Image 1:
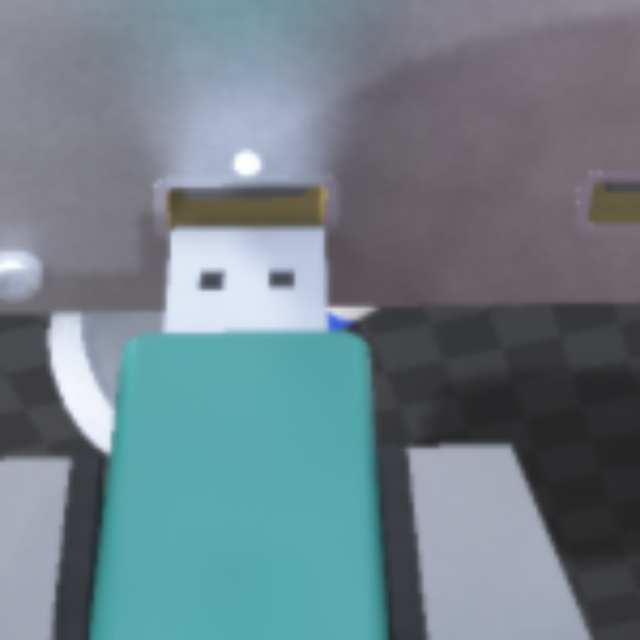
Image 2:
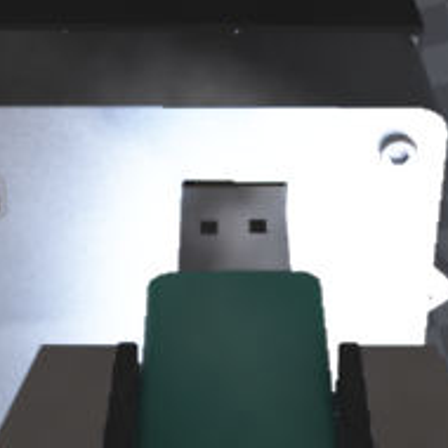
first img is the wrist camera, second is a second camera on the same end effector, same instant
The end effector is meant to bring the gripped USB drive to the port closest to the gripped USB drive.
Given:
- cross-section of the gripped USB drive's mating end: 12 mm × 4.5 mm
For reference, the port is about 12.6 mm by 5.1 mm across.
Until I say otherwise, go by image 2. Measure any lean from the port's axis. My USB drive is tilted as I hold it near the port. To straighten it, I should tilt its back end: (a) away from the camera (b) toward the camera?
b
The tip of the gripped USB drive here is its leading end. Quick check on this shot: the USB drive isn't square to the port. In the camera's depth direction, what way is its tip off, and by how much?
Toward the camera, 9°
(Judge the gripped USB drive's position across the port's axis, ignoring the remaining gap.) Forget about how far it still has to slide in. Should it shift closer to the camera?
No
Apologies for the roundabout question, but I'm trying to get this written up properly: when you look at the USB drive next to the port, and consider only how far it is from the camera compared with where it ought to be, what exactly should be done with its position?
Move it farther from the camera
